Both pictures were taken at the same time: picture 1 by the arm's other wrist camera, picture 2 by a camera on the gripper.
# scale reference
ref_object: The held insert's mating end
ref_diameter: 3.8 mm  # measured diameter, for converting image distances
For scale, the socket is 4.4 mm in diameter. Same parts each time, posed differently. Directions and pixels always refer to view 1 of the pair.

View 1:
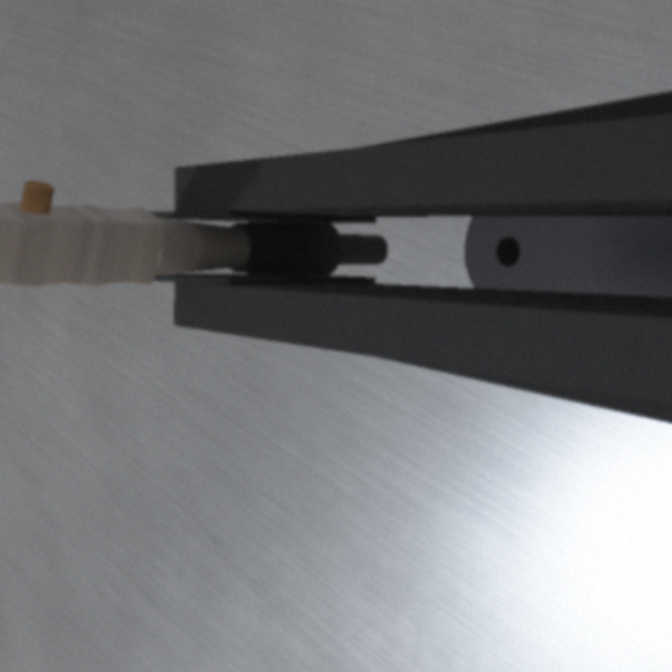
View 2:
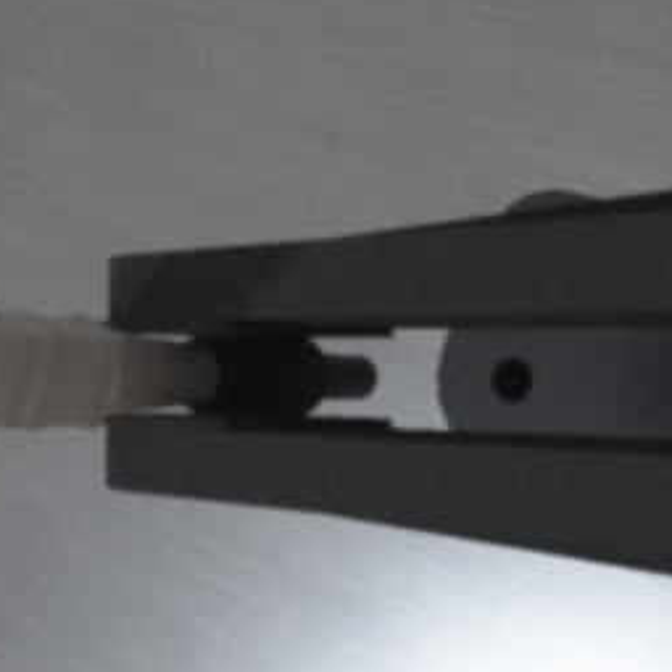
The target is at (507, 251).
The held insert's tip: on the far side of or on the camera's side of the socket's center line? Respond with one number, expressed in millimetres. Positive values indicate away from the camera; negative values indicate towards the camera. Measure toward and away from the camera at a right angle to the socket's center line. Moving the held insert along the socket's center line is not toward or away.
0.0

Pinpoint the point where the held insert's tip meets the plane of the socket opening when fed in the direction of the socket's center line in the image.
(507, 251)

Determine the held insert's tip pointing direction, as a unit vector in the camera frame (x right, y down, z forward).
[0.65, -0.03, 0.76]

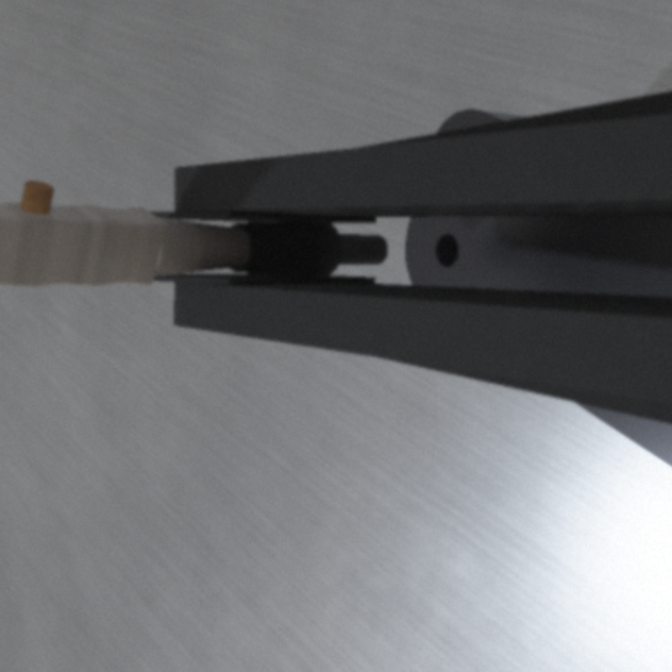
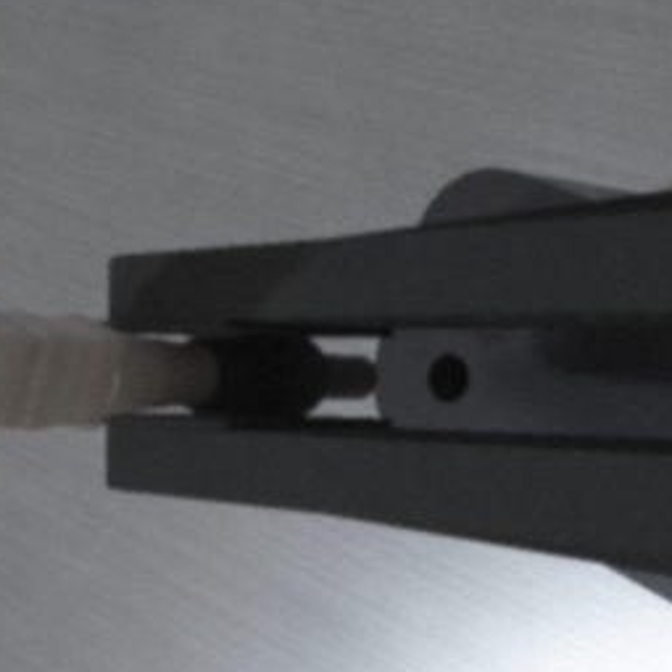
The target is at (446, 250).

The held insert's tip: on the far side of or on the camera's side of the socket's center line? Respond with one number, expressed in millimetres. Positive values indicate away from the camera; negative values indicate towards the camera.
1.6

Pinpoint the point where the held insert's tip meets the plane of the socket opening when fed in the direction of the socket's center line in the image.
(438, 250)

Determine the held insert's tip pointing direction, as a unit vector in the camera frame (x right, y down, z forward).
[0.65, -0.03, 0.76]

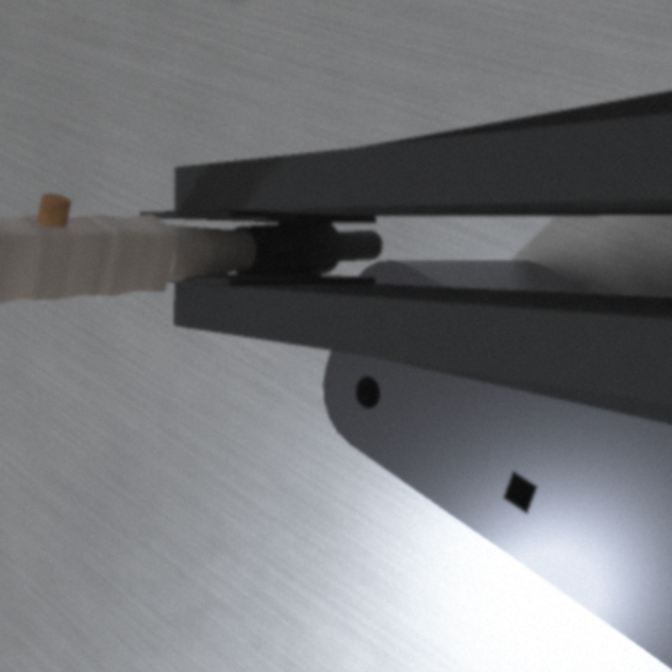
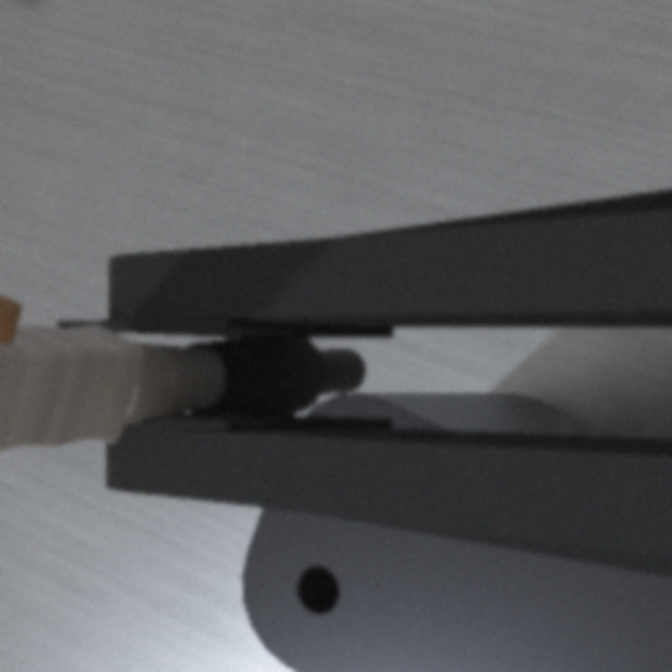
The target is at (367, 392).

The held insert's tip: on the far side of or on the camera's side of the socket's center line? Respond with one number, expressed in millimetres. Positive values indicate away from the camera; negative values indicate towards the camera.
-8.6

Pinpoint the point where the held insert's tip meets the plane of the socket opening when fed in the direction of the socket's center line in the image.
(406, 245)

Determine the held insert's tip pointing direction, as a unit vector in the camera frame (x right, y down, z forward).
[0.59, -0.07, 0.80]

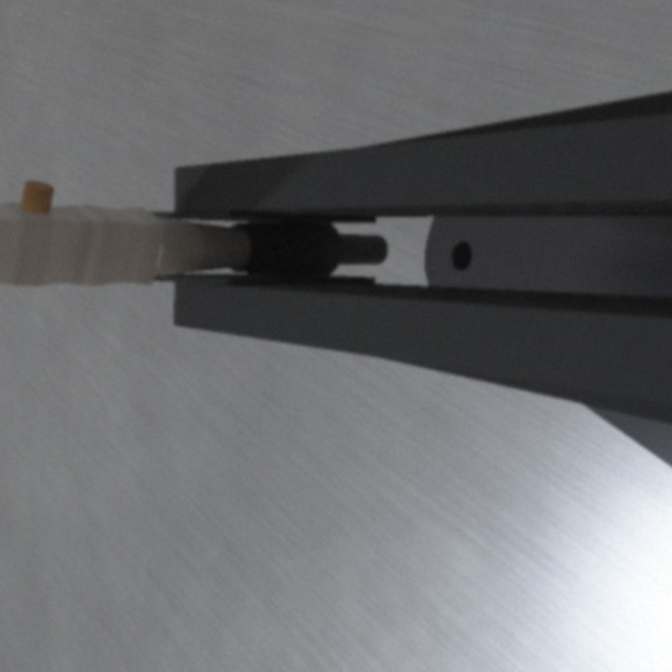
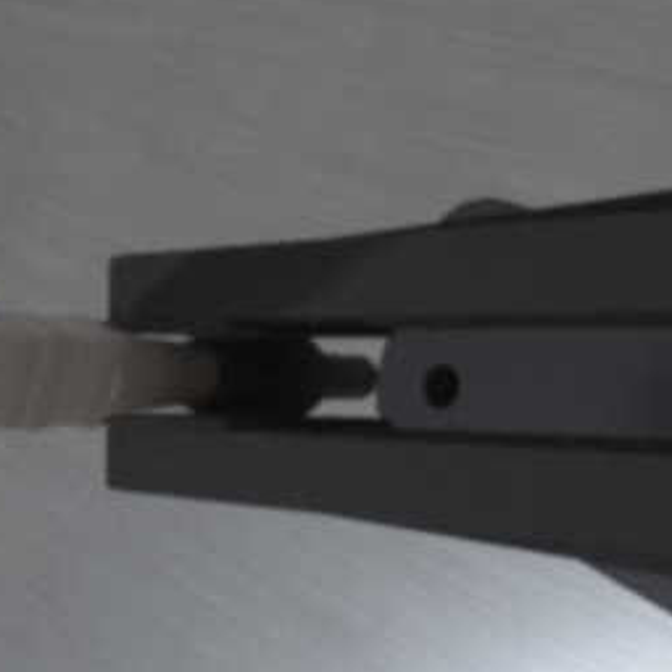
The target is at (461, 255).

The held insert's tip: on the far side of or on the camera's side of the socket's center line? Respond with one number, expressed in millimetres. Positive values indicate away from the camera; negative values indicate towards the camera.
-8.1

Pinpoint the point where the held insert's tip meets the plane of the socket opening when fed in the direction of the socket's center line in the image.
(499, 261)

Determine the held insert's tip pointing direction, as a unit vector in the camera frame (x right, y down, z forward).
[0.65, -0.03, 0.76]

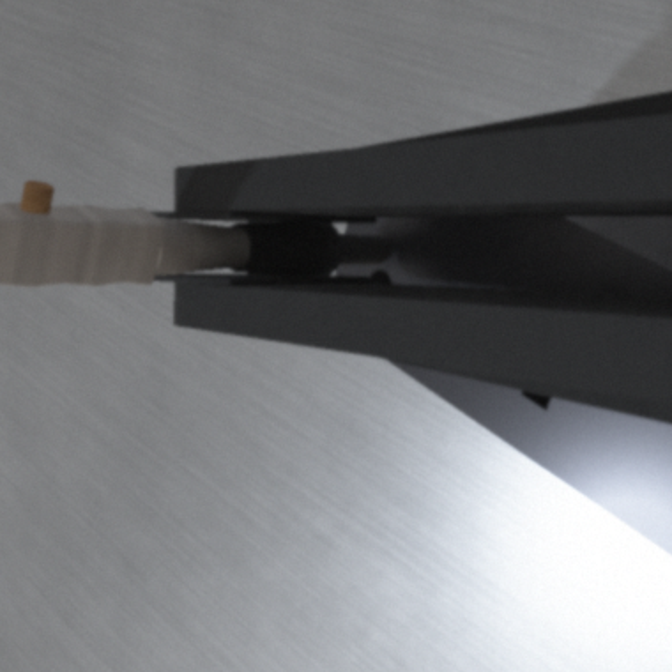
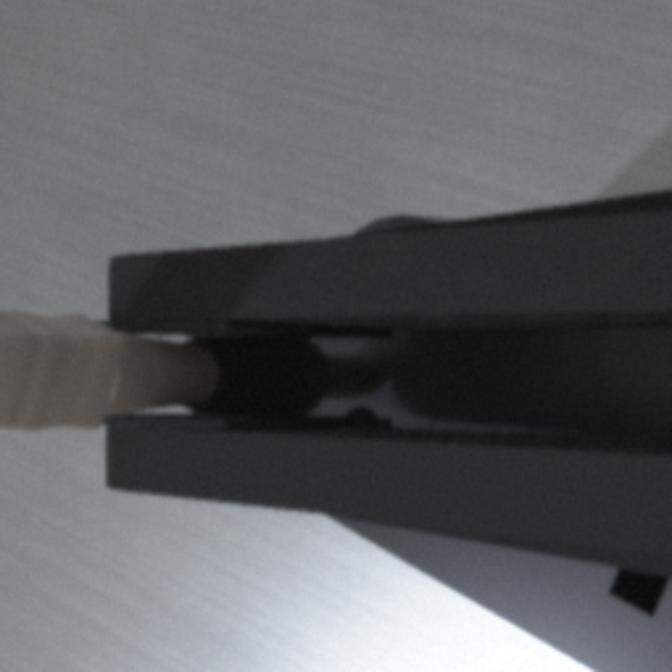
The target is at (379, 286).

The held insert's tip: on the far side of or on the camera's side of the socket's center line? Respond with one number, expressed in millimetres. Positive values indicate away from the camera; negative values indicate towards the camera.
-0.4

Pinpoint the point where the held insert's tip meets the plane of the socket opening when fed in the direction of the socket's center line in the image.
(379, 249)

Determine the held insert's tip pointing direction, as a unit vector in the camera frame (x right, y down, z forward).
[0.65, -0.03, 0.76]
